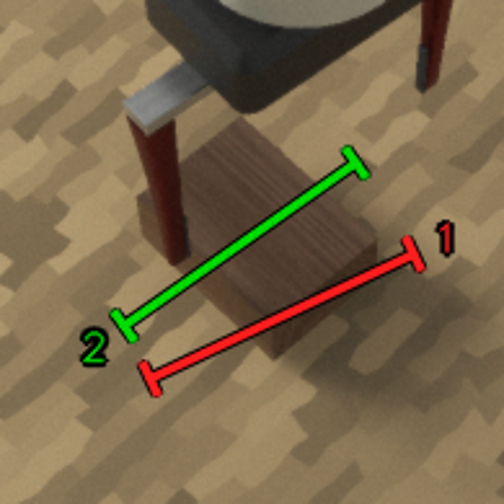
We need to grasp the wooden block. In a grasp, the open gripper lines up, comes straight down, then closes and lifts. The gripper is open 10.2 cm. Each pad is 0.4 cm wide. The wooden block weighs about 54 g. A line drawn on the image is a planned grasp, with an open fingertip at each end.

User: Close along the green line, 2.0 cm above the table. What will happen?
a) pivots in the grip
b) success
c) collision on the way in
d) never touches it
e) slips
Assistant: b
